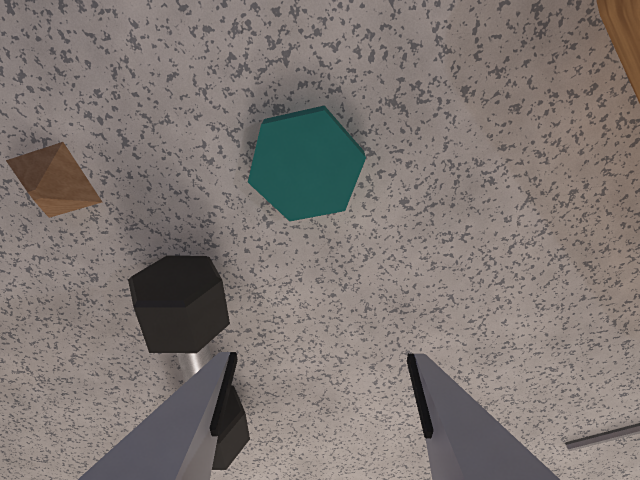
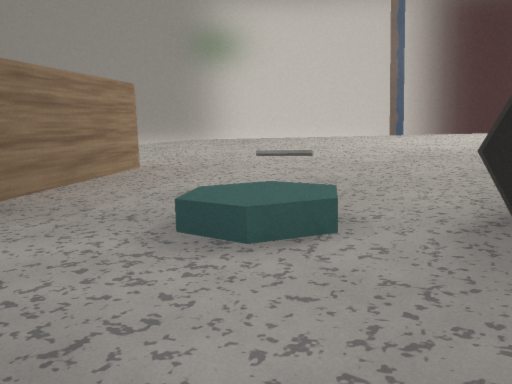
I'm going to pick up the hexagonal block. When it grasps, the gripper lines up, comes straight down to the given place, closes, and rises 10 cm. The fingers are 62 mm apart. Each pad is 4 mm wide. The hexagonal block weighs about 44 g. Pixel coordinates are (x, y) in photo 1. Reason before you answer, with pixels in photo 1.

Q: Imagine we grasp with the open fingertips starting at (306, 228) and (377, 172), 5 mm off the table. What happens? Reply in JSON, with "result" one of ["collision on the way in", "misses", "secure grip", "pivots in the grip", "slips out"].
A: Way in: clear.
The fingers overlap it by 9 mm from their tips.
They meet a corner or a slope.
That's too steep for friction to hold.
Answer: {"result": "slips out"}
